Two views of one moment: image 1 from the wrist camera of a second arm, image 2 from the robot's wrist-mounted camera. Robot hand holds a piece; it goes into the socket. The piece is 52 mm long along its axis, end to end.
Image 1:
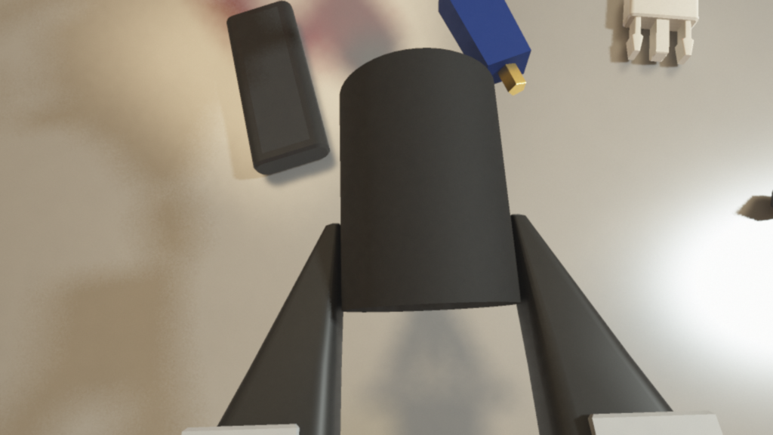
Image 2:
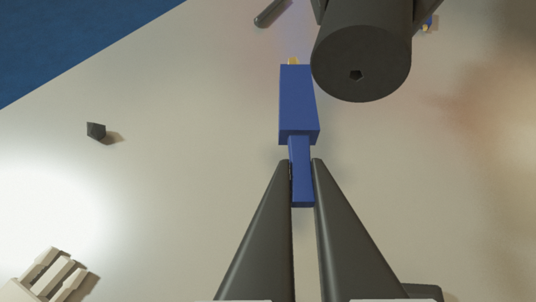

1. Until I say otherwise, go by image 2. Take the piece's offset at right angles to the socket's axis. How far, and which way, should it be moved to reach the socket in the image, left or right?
22 mm right
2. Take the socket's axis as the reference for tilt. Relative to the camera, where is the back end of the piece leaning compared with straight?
Away from the camera
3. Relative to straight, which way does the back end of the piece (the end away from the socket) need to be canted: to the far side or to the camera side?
Camera side
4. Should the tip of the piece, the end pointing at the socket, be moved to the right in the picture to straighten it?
Yes
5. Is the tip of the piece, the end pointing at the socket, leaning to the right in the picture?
No
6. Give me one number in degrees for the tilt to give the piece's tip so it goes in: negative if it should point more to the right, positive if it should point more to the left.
-17°
